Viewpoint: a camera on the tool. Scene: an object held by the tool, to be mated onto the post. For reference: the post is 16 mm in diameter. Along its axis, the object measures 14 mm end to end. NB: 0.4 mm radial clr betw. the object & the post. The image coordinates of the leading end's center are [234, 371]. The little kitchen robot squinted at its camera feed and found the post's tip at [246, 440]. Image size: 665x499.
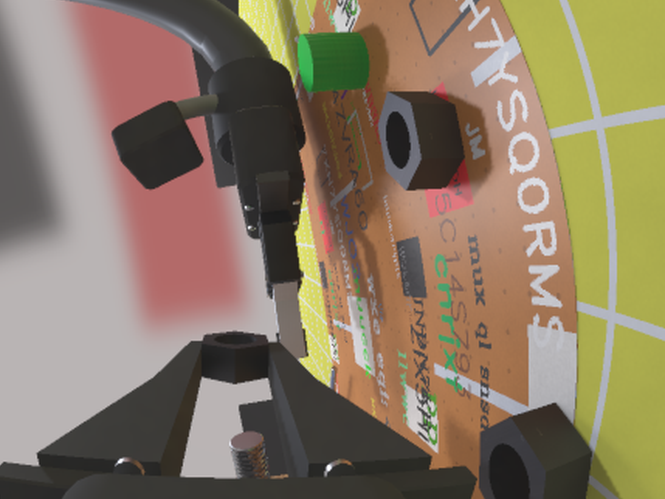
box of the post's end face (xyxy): [230, 431, 262, 449]
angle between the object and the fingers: 90°
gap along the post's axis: 35 mm
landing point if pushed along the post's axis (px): [249, 444]

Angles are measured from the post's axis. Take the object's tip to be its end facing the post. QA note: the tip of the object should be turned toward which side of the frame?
Right
